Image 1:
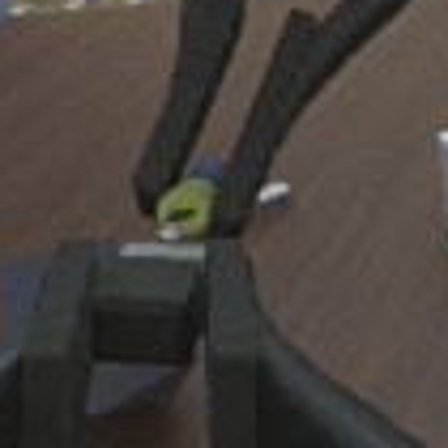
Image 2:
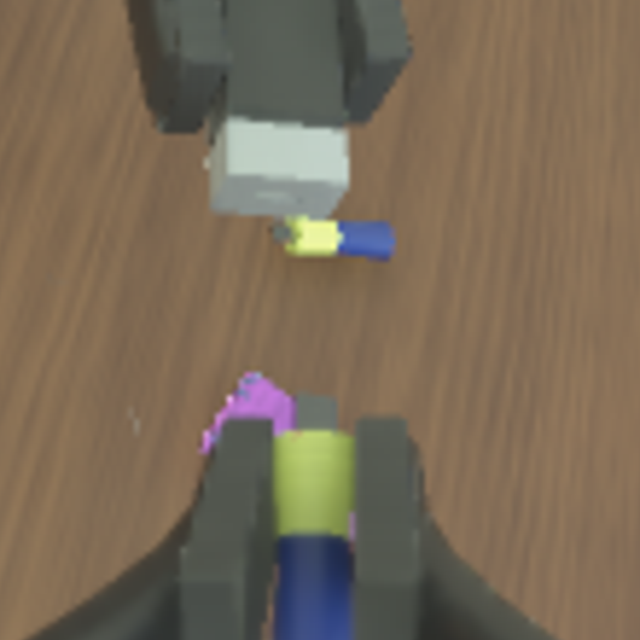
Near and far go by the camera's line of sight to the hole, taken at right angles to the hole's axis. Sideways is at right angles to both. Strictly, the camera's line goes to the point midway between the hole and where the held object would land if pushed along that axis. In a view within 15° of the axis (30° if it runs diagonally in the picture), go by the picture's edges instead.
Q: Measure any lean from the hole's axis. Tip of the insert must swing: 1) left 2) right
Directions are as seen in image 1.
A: 2
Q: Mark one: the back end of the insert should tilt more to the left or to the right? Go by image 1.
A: left
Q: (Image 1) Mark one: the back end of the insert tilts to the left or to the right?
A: right
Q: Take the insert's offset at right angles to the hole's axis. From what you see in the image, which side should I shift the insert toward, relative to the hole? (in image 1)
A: The right
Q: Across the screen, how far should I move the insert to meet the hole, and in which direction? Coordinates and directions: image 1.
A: 2.9 mm to the right
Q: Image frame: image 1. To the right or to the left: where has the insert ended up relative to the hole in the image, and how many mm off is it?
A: To the left, 2.9 mm
